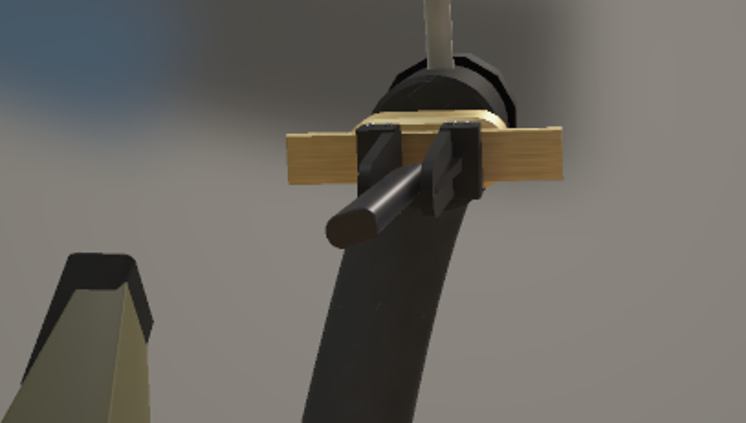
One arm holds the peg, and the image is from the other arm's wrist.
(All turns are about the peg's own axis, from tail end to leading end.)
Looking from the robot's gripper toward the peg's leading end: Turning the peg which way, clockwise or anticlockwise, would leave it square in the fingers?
anticlockwise
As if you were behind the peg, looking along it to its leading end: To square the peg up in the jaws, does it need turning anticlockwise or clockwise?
anticlockwise
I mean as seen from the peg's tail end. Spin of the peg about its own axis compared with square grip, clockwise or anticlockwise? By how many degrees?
clockwise, 18.9 degrees
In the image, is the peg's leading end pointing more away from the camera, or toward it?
toward
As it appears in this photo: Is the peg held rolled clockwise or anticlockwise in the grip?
anticlockwise
